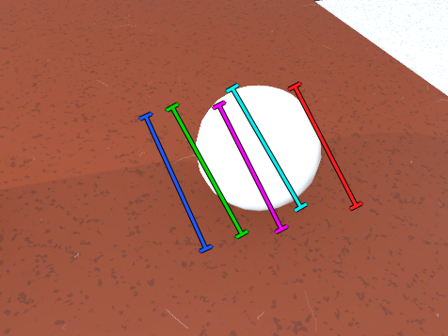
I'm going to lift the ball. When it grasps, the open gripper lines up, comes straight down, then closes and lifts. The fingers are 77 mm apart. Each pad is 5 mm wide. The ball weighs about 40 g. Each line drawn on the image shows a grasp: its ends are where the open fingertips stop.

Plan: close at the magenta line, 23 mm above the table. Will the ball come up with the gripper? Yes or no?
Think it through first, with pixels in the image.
Open fingertips: [219, 105] and [281, 229]
Way in: clear.
The fingers overlap it by 27 mm from their tips.
Width at the pads: 49 mm
Once gripped, the pads press on it about 10° from head-on.
Weight: about 40 g
Center of mass: [258, 147], 6 mm horizontally from the middle of where it's gripped
The pads can hold that.
Answer: Yes
